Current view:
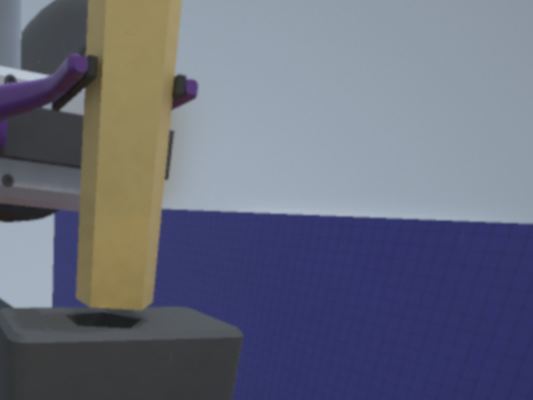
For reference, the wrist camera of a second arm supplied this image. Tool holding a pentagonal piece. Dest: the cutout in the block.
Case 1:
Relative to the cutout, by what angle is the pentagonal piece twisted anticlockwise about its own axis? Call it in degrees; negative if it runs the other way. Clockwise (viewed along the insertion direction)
0
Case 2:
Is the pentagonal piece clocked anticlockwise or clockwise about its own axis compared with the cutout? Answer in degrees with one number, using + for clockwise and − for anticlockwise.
0
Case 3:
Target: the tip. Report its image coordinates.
(114, 302)
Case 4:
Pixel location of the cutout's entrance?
(103, 319)
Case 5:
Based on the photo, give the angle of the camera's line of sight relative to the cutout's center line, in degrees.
78°
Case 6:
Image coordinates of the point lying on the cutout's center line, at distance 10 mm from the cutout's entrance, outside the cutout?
(105, 284)
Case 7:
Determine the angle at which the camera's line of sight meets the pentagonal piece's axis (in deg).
80°
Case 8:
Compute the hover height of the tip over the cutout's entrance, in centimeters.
0.50 cm
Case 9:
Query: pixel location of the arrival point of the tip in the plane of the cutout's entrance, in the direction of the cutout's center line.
(113, 319)
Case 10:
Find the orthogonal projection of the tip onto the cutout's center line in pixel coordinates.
(104, 302)
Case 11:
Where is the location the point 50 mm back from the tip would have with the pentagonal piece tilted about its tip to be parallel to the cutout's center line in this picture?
(128, 101)
